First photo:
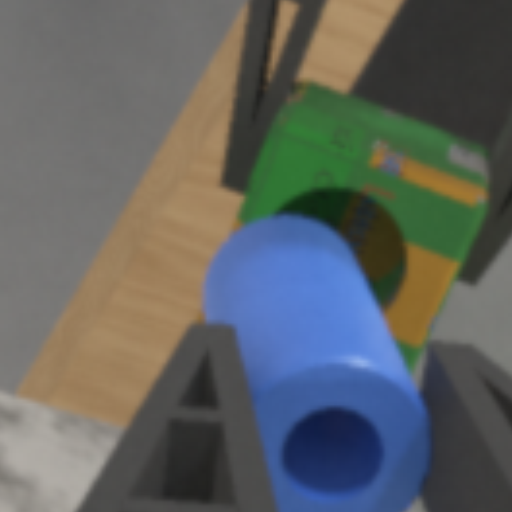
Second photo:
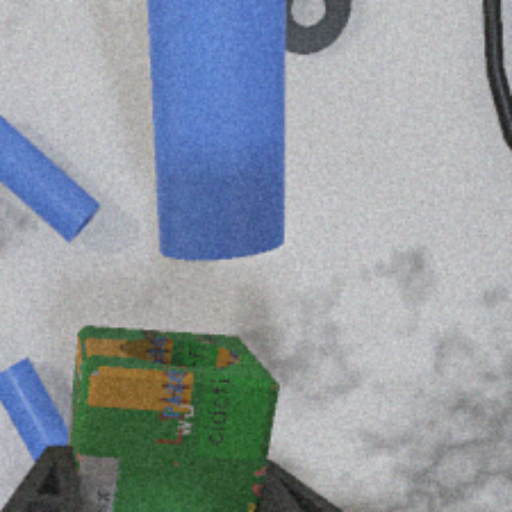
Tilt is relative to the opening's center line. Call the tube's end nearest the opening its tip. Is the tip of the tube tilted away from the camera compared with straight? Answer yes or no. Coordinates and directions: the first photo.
yes
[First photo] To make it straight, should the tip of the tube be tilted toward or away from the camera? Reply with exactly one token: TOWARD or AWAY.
TOWARD
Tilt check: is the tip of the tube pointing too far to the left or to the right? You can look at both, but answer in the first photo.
left
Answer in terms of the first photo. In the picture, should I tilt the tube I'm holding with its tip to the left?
No
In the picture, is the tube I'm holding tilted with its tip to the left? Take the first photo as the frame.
Yes
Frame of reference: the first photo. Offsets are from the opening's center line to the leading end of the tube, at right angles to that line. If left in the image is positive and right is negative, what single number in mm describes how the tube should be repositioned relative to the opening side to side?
-4.6 mm
